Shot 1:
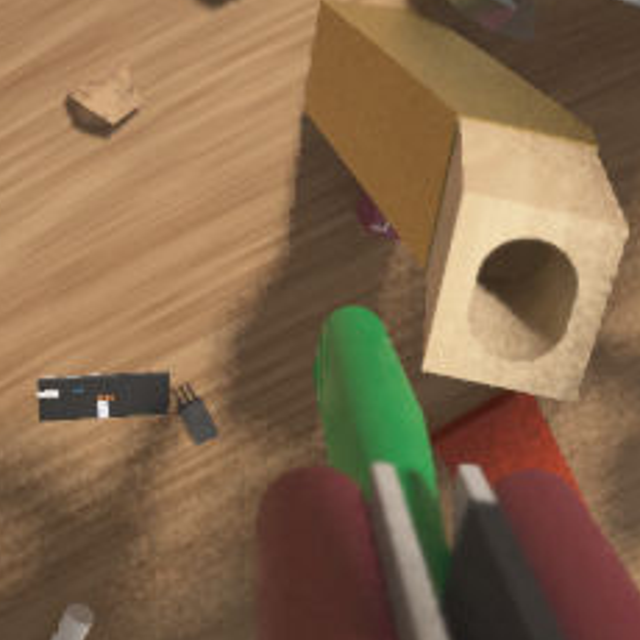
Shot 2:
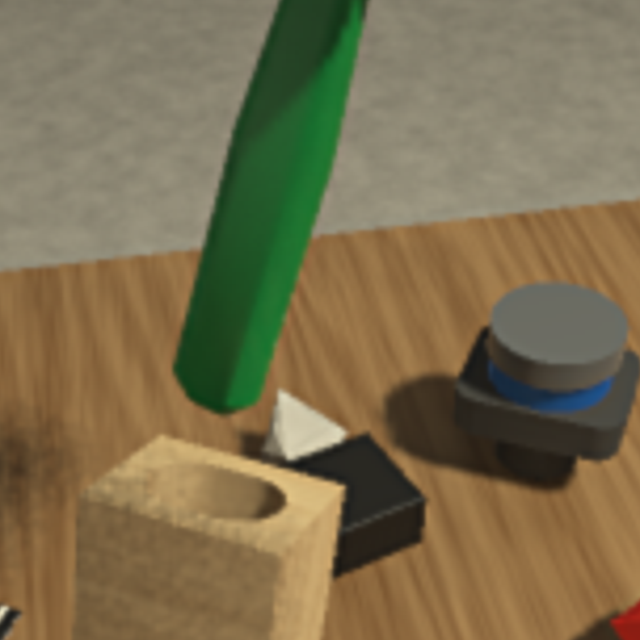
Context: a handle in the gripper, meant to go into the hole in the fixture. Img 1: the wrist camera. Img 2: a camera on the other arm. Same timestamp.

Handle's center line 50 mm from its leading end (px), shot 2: [286, 134]
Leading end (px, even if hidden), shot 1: [346, 347]
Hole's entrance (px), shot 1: [522, 301]
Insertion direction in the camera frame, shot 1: [0.13, -0.62, 0.78]
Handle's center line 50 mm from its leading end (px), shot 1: [379, 456]
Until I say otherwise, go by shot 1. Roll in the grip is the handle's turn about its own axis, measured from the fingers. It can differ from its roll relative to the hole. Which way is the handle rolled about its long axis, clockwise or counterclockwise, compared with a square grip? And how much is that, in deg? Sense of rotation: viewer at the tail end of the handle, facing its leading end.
Clockwise, 9 degrees
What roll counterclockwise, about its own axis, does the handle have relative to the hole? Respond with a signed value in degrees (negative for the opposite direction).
-2
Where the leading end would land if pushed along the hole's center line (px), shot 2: [209, 414]
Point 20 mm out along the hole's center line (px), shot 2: [227, 370]
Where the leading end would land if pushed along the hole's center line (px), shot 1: [348, 340]
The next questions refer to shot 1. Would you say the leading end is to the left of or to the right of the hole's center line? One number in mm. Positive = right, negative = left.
-28.9
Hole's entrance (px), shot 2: [215, 490]
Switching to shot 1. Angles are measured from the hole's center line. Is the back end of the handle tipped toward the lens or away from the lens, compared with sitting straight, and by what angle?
Toward the lens, 11°
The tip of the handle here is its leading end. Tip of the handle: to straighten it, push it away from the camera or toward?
Toward
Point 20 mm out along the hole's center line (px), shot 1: [529, 357]
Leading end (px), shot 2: [211, 400]
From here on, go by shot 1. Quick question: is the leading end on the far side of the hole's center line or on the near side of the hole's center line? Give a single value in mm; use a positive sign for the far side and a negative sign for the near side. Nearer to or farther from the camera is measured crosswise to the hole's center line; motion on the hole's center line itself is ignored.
8.9
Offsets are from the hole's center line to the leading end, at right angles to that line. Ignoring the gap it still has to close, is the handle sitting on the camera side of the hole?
No
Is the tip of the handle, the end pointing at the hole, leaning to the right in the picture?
No
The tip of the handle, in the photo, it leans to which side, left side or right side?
left
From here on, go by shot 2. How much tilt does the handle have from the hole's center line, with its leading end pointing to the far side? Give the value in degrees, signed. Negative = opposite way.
12
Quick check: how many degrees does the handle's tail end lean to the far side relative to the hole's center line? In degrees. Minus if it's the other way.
-12
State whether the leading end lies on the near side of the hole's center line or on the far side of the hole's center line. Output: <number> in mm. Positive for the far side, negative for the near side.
30.2
